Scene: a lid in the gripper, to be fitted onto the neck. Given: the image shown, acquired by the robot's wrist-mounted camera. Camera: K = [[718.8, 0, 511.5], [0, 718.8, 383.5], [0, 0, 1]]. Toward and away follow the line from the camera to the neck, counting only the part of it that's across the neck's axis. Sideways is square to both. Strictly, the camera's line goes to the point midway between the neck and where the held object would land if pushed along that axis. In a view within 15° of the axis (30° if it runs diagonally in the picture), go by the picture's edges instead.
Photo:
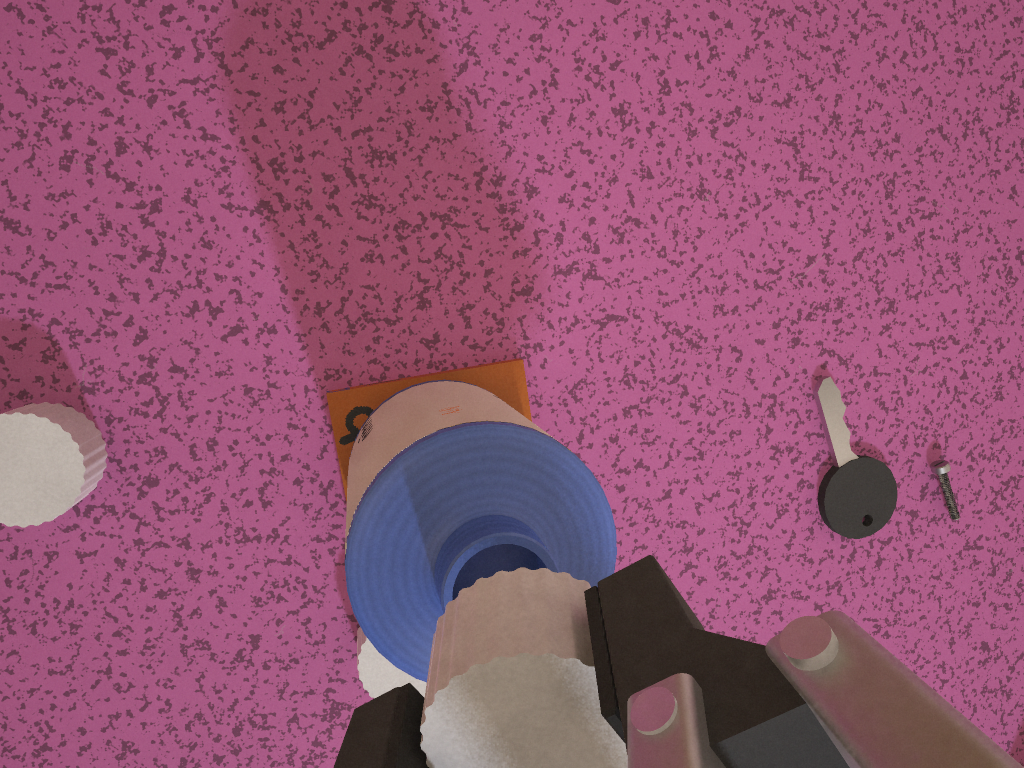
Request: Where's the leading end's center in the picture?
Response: (529, 646)
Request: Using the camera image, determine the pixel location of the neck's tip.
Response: (502, 592)
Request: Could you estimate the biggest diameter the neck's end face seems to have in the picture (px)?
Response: 120 px
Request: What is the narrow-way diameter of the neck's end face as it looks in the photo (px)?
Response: 109 px
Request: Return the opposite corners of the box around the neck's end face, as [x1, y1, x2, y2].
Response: [443, 535, 559, 648]
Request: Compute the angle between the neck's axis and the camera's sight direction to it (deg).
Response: 26°
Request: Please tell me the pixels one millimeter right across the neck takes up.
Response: 6.1
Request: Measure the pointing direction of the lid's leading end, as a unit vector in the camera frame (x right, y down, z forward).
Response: [0.00, -0.39, 0.92]
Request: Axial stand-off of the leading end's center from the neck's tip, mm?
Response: 18.2 mm
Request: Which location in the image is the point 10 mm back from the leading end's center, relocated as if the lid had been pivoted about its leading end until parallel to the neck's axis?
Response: (548, 684)
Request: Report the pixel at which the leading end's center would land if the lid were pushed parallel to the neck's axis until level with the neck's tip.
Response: (503, 594)
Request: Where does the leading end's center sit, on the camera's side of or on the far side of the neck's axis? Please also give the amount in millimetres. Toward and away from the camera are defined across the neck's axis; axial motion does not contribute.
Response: far side, 0.3 mm
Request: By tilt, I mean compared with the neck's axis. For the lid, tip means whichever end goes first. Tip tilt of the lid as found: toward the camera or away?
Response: As found, the tip is tilted 10° toward the camera.
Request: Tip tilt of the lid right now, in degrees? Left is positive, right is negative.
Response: -17°
